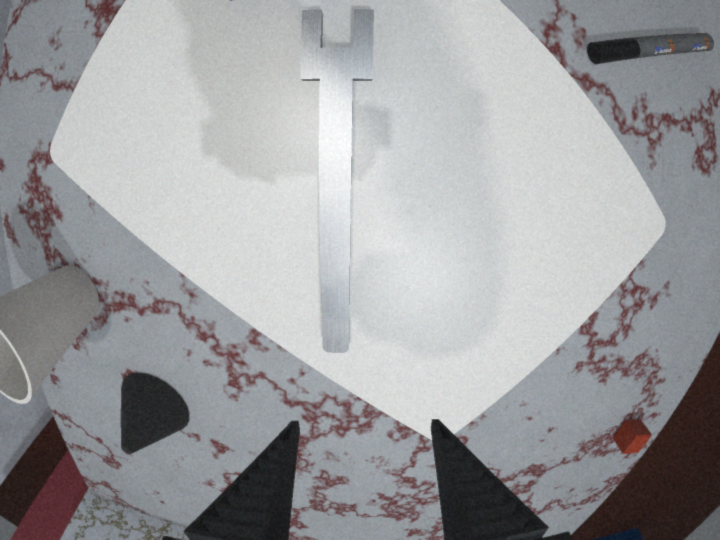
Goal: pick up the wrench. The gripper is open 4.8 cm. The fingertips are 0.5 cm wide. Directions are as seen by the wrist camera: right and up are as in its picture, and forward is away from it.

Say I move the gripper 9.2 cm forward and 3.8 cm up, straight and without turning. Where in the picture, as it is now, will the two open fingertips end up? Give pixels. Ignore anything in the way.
[323, 302] and [404, 301]

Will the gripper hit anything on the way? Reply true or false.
false
